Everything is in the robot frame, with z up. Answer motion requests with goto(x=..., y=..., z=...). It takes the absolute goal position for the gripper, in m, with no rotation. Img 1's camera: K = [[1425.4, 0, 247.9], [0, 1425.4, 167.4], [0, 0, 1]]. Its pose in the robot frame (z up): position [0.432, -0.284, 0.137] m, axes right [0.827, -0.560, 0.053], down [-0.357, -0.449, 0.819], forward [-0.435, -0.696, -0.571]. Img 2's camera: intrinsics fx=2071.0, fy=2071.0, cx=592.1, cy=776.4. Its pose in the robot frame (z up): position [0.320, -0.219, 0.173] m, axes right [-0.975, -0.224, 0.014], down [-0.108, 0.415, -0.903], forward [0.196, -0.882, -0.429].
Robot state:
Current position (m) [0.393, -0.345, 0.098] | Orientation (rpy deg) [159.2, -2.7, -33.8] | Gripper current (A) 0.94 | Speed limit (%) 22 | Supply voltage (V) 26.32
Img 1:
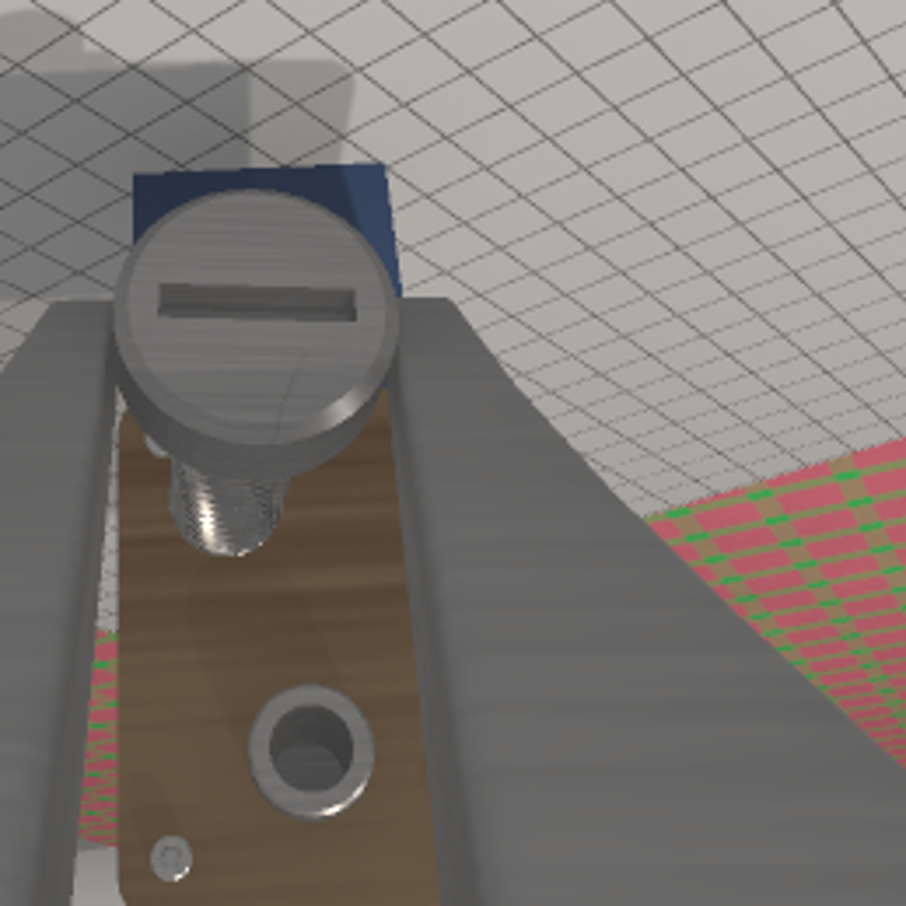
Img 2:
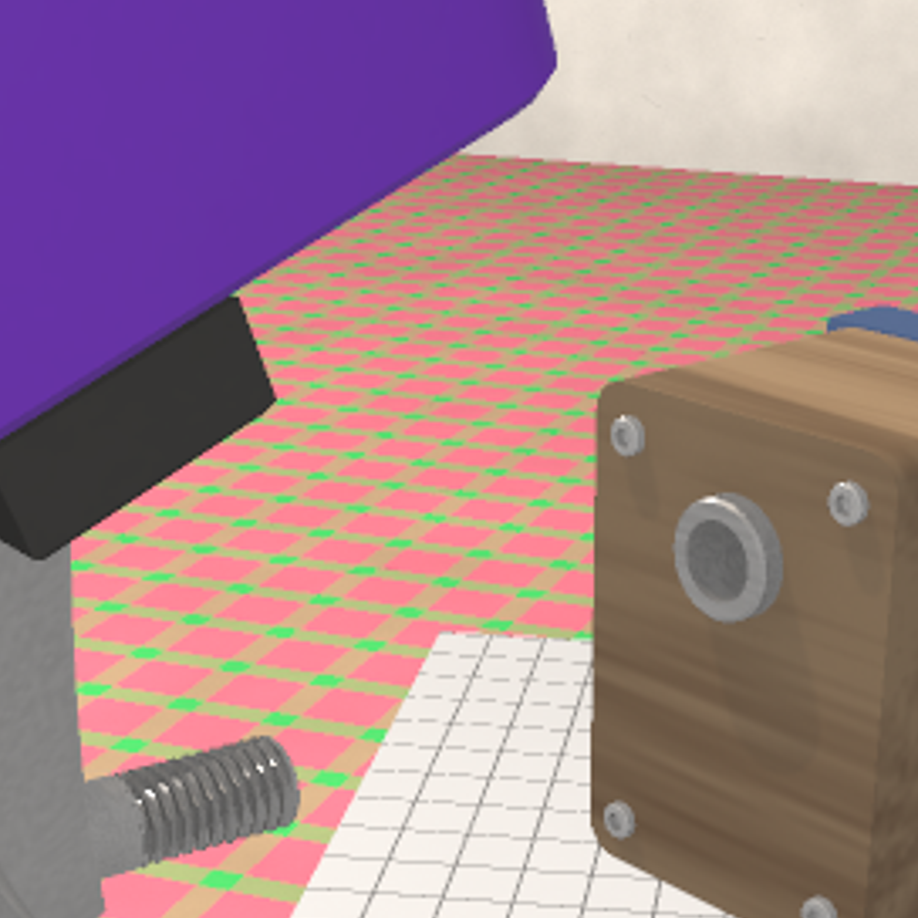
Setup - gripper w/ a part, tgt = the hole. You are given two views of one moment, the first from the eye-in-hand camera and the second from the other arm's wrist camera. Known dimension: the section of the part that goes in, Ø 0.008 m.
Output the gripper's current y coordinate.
-0.345 m
